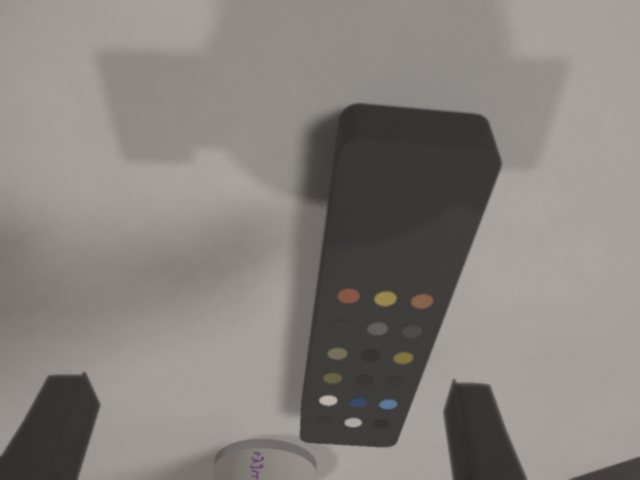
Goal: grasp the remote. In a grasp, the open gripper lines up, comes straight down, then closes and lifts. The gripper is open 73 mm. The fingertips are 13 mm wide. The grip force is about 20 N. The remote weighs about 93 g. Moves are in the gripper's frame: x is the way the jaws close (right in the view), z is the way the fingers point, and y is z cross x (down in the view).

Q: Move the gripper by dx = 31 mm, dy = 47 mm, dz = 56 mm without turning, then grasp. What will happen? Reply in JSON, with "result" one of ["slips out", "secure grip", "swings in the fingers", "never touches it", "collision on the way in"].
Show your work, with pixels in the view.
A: Open fingertips: [271, 318] and [495, 323]
Their height above the table: 21 mm
Way in: clear.
Between the pads: nothing. They close 4 mm short of it.
Answer: {"result": "never touches it"}

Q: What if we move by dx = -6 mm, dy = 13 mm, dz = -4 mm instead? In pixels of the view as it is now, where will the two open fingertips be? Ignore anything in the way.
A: [77, 436] and [412, 443]
